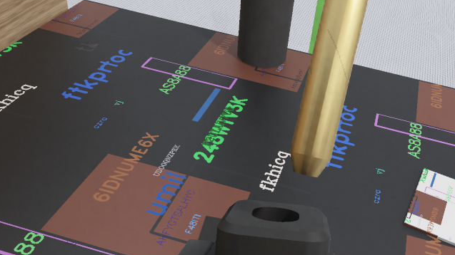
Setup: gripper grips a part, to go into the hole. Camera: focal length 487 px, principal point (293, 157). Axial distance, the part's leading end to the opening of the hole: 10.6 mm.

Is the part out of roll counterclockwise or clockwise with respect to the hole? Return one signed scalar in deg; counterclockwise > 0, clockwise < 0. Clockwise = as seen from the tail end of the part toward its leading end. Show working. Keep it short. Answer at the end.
Across its leading end, its midline runs from (293, 171) to (317, 176)
Matched to the hole, that would run from (293, 171) to (317, 176)
So it's rolled about 0°
Final answer: 0
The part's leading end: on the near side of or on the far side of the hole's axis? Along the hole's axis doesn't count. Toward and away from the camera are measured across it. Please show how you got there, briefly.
Leading end at (305, 174), hole at (275, 214)
Gap along the axis ≈ 10.6 mm
Pushed straight in, it lands at (300, 223)
Its miss has a component of 6.6 px to the near side
Scale that way ≈ 1.1 px/mm
Offset = 6.6 / 1.1 = 6.0 mm
Final answer: Near side
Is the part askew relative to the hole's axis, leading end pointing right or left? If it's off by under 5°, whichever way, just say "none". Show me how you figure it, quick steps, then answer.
Leading end at (305, 174)
30 mm back along its center line: (338, 33)
If it were straight, that would be at (321, 28)
The difference has a component of 18.3 px right
At about 4.9 px/mm, that's 18.3 / 4.9 = 3.7 mm
Its tail end leans asin(3.7 / 30) = 7° that way, so its leading end points left
Final answer: Left
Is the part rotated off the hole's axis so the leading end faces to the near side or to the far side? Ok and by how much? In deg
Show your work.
If it were straight, the part would be seen about 82° from end-on
It's seen about 87° from end-on
Its tail end leans 87 - 82 = 5° to the far side, so its leading end points to the near side
Final answer: 5° to the near side
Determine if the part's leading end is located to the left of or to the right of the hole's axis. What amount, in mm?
5.5 mm right
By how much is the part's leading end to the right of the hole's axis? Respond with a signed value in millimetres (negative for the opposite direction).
5.5
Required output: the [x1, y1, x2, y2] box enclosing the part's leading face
[293, 171, 317, 177]
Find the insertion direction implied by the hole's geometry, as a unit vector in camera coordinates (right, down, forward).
[-0.10, 0.99, 0.11]
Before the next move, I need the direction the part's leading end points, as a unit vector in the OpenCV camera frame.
[-0.23, 0.97, 0.03]
